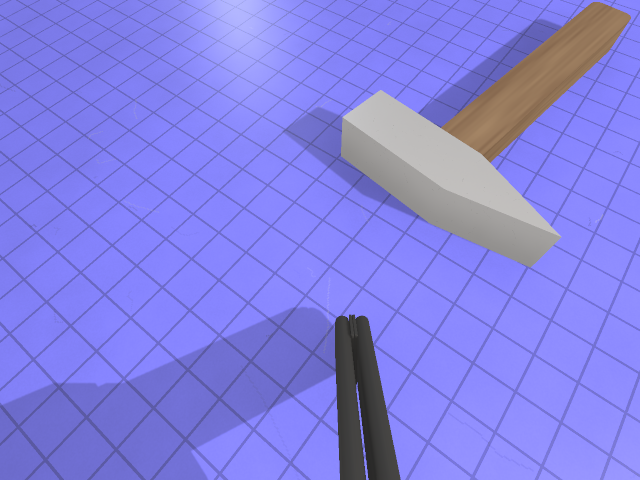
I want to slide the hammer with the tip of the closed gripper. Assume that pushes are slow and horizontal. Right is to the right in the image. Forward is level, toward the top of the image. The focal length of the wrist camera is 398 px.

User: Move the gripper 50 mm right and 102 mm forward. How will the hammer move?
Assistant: It slides along with almost no turn.
